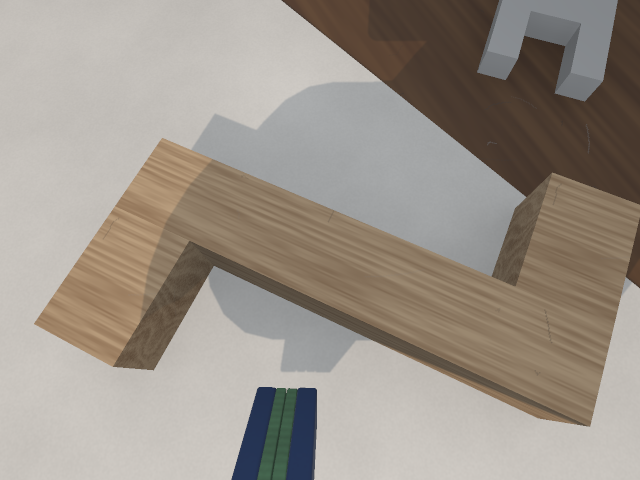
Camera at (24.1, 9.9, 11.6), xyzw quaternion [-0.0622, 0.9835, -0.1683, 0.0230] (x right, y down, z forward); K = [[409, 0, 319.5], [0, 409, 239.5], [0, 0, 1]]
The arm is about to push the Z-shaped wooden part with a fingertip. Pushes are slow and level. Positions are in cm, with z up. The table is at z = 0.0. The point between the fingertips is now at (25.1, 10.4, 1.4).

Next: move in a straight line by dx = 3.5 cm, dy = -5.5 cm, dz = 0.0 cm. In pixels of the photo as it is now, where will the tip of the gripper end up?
(196, 179)

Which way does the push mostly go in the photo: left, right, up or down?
up

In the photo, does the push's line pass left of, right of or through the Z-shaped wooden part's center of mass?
Left of it

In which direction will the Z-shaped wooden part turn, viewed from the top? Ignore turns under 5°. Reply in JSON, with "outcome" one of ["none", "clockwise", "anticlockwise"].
{"outcome": "clockwise"}
